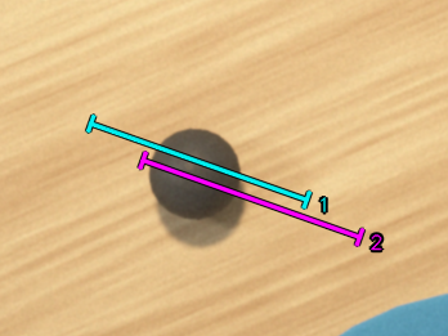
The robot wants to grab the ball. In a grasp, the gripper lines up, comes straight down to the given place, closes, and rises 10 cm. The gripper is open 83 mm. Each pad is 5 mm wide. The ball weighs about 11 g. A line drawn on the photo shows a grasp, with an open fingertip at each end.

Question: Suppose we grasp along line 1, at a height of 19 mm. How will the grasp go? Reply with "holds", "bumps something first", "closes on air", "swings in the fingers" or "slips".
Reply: holds
